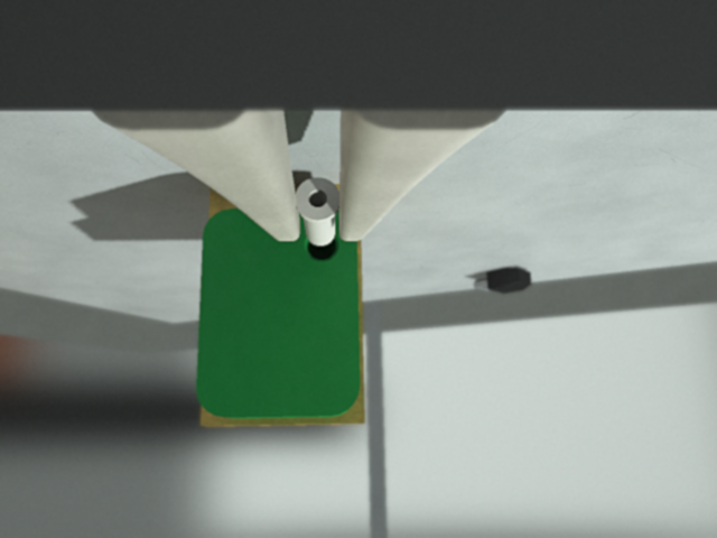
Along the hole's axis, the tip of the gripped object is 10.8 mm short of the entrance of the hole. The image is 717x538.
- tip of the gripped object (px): [320, 231]
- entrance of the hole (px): [321, 245]
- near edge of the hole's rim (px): [322, 259]
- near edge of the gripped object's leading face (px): [321, 245]
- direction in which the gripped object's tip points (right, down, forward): [-0.02, 0.24, 0.97]
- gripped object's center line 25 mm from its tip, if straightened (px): [317, 199]
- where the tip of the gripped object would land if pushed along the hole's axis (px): [321, 242]
